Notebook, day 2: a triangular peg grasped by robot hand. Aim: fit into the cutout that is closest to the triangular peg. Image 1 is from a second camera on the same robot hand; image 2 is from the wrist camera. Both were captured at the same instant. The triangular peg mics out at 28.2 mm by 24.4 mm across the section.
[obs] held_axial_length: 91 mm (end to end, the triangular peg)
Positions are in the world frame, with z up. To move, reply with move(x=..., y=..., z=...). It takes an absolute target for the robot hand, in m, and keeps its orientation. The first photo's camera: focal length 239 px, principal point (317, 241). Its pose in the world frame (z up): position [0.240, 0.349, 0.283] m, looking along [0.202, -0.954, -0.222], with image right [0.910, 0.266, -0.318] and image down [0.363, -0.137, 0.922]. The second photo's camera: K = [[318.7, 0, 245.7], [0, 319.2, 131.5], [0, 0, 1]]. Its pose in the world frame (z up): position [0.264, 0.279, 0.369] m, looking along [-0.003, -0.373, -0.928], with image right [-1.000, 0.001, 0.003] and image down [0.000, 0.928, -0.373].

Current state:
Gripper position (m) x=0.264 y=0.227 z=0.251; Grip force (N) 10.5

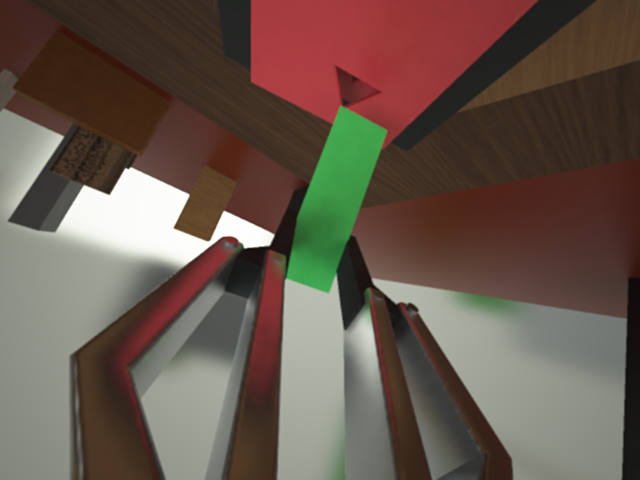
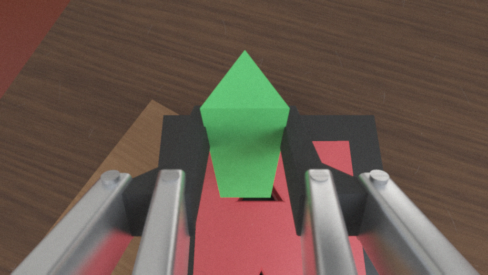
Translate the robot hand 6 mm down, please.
move(x=0.264, y=0.227, z=0.245)
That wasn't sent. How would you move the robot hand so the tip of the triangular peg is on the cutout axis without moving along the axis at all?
move(x=0.255, y=0.225, z=0.251)
